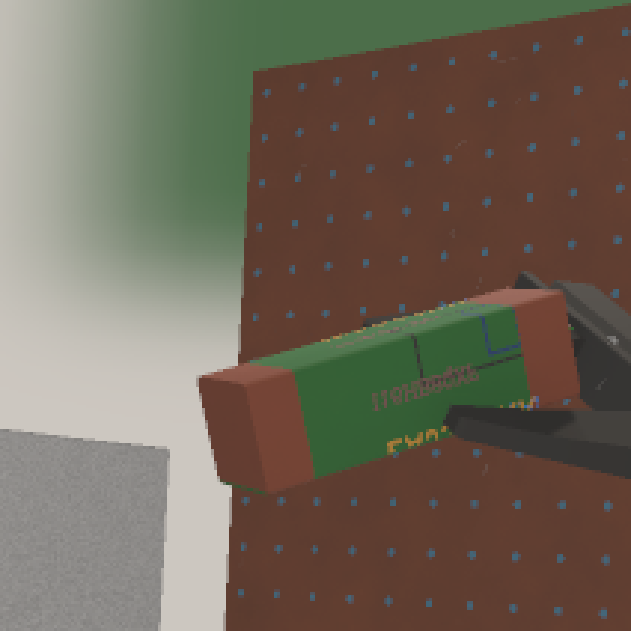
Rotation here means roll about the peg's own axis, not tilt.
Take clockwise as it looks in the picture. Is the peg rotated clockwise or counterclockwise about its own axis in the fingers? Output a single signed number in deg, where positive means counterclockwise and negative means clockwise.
29
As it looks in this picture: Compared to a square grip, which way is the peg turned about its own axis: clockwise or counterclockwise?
Counterclockwise
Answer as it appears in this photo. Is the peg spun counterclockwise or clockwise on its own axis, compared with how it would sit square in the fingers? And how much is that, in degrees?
Counterclockwise, 29°
